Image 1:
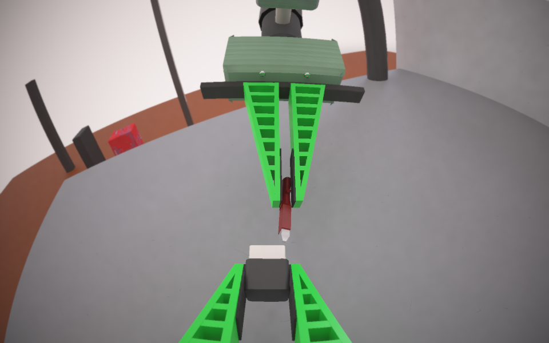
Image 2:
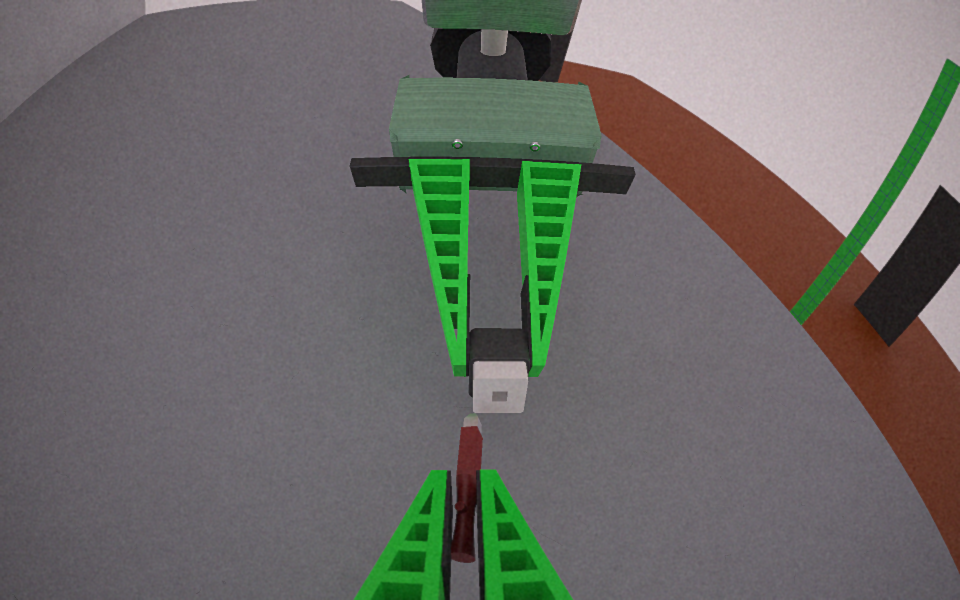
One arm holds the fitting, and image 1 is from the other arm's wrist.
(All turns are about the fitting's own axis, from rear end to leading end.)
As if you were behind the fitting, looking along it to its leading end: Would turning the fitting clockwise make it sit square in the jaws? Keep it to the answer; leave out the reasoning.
Yes

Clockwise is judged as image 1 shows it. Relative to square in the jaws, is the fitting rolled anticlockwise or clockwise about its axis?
Clockwise

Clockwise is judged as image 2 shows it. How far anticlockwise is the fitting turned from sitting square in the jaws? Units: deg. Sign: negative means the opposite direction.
+14.5
